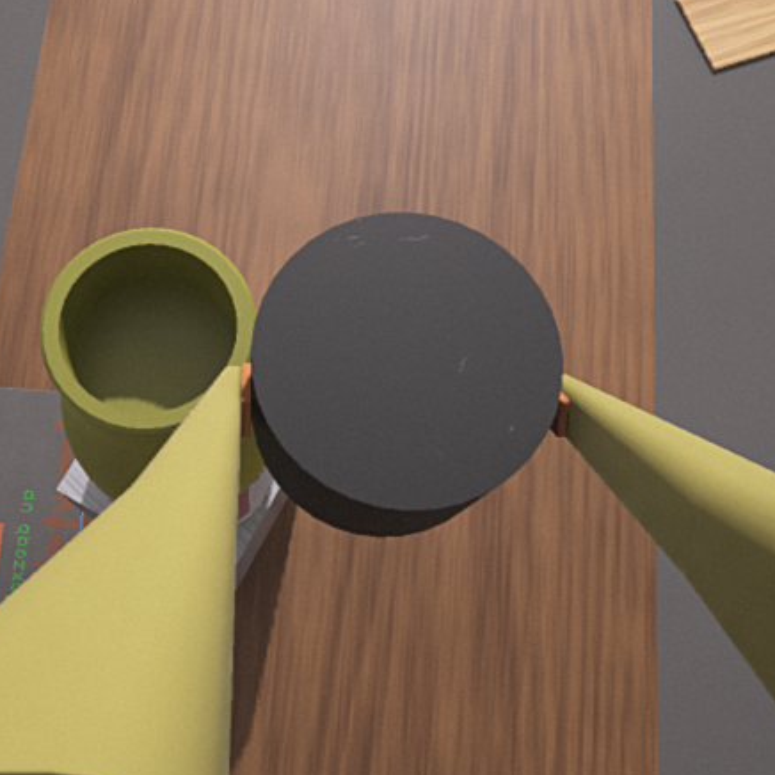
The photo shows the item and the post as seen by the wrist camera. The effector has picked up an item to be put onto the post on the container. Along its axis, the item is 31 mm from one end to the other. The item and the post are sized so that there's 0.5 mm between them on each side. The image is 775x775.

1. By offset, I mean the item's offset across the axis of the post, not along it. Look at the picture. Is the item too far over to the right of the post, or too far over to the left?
right

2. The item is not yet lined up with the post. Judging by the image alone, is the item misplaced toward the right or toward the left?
Toward the right

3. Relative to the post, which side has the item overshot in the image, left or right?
Right

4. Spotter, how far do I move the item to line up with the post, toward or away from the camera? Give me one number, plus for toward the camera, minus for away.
-14.5 mm

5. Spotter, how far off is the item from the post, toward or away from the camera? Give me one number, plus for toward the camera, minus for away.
+14.5 mm

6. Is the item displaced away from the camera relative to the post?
No
